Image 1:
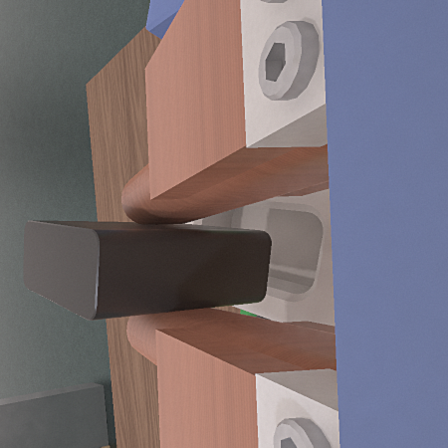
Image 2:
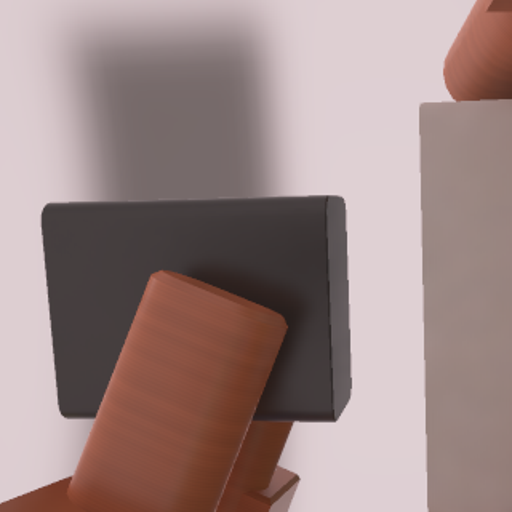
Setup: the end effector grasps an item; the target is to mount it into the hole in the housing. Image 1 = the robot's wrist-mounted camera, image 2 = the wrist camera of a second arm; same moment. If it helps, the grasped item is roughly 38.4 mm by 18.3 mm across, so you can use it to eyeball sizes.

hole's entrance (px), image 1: [246, 244]
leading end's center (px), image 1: [210, 258]
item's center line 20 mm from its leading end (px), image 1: [154, 260]
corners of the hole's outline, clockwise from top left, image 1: [200, 201], [321, 213], [306, 299], [192, 266]
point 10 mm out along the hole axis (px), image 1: [222, 244]
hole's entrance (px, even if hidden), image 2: [431, 297]
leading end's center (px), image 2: [340, 305]
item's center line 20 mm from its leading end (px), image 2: [230, 306]
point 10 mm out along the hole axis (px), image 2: [372, 298]
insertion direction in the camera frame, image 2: [0.99, -0.01, -0.12]
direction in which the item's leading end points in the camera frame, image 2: [0.99, -0.01, -0.12]
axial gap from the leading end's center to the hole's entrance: 16.2 mm
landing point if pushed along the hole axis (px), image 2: [432, 305]
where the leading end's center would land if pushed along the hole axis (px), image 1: [250, 257]
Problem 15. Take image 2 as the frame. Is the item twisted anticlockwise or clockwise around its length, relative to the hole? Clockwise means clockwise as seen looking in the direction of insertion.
anticlockwise
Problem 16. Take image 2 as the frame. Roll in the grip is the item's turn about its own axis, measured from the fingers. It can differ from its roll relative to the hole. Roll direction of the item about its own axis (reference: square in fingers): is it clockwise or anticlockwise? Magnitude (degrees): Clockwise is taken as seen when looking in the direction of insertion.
10 degrees clockwise
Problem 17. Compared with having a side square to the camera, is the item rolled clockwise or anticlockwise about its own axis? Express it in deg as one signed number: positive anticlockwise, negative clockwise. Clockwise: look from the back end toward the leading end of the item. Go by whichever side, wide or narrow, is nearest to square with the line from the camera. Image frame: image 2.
-8
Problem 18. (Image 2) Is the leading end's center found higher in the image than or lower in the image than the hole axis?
lower
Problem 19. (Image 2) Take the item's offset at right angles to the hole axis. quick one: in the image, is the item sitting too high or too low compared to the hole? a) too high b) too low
b
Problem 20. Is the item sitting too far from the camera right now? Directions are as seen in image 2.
Yes
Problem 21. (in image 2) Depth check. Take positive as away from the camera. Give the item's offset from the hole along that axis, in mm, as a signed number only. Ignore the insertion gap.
+3.9
